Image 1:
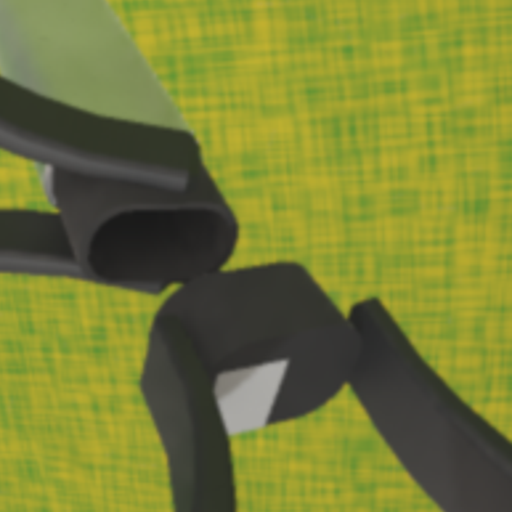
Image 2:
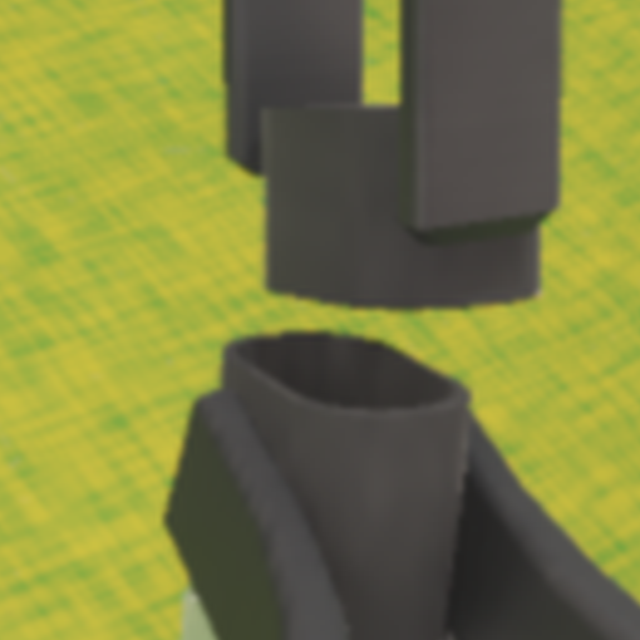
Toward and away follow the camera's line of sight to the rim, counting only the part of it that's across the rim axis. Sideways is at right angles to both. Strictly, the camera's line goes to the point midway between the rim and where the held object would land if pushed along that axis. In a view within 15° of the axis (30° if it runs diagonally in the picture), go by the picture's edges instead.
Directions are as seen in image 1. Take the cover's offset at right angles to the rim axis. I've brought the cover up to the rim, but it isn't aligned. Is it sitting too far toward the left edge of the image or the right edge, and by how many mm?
The right edge, 6 mm

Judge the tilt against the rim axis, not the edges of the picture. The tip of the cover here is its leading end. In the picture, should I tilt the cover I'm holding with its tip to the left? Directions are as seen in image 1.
No

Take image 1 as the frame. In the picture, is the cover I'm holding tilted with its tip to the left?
Yes

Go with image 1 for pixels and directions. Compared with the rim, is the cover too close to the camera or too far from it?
Too far

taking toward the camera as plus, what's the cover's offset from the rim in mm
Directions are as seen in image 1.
-20 mm

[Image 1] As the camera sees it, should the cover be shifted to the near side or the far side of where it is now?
the near side
